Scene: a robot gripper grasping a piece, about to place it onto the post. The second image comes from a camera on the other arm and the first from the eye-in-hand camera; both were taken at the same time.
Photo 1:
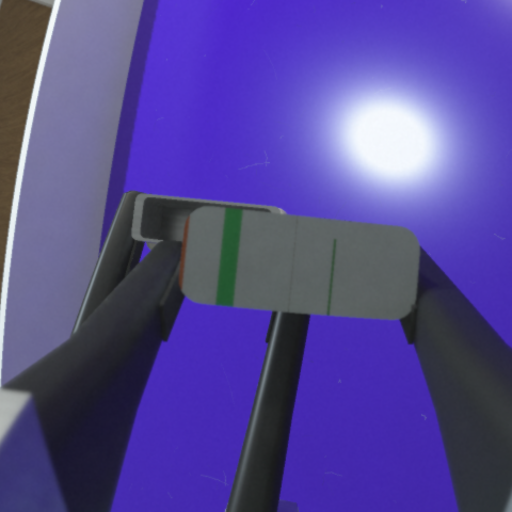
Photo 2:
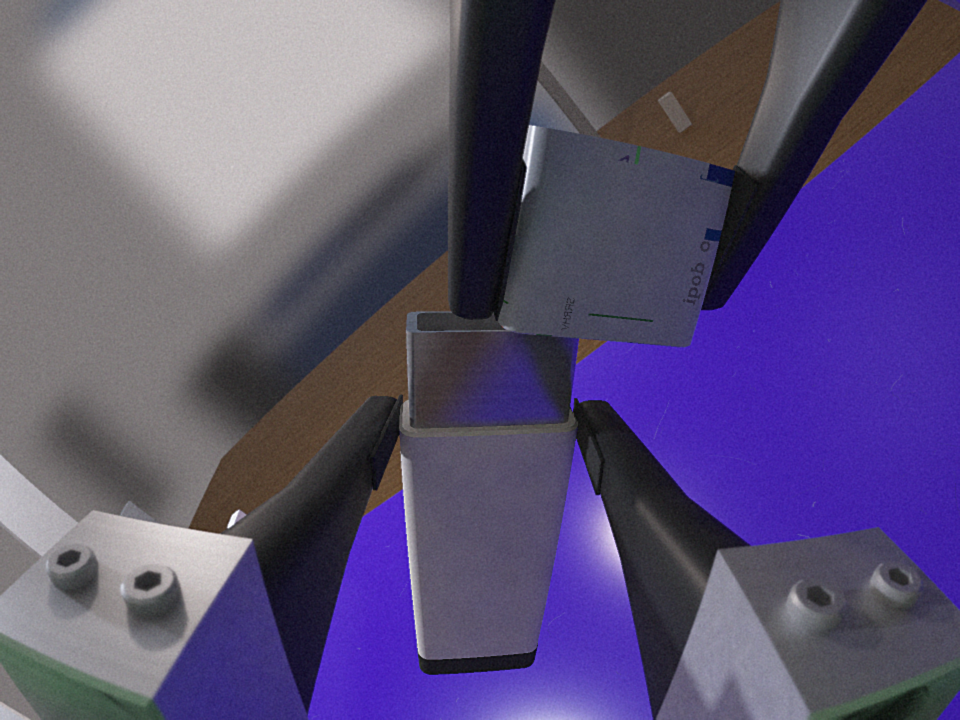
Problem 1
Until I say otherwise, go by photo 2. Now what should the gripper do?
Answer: Swing the piece's tail end 5° left, pivoting on its leading end. Move the piece 17.4 mm left and 2.3 mm farther from the camera. Then push it straight on.

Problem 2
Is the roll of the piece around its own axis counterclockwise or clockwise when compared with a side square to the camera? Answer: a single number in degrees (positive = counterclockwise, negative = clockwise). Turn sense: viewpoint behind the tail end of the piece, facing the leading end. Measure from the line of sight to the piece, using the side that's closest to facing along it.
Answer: +23

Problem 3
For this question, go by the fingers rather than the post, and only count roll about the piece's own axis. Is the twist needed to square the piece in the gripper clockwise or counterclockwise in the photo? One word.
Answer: counterclockwise
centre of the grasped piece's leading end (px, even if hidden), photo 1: (282, 264)
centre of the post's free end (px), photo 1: (204, 223)
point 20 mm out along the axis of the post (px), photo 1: (187, 212)
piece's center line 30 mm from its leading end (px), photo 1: (302, 264)
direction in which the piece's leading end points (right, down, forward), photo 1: [-0.08, 0.11, 0.99]
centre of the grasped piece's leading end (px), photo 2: (593, 325)
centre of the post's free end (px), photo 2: (492, 320)
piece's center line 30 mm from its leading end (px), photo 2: (630, 146)
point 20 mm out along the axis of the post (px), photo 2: (497, 206)
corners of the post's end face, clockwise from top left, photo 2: (407, 311), (567, 310), (582, 330), (405, 332)
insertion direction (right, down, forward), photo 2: [-0.03, 0.90, 0.44]
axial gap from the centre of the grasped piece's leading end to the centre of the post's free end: 1.8 mm
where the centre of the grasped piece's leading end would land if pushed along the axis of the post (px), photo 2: (592, 334)
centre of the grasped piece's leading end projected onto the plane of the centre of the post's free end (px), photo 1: (282, 264)

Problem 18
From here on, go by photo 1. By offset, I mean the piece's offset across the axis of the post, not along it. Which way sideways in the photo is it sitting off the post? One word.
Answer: right

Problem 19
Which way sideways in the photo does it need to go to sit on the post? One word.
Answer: left
